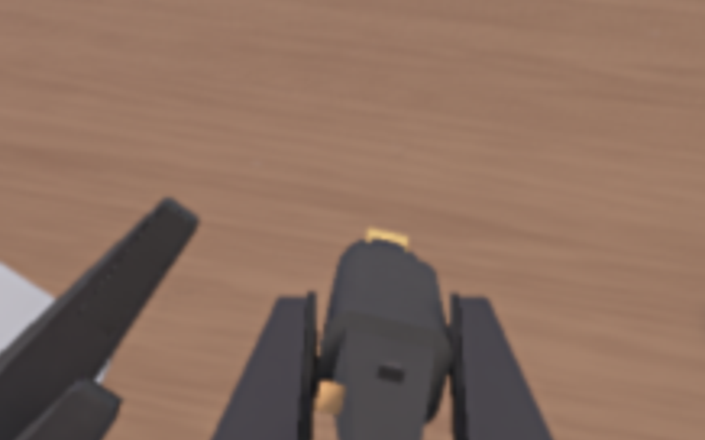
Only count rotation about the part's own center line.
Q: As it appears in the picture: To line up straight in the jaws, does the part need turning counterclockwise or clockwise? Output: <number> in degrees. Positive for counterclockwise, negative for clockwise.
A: 13

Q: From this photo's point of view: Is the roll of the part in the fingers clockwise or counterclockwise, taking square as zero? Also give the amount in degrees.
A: 13 deg clockwise
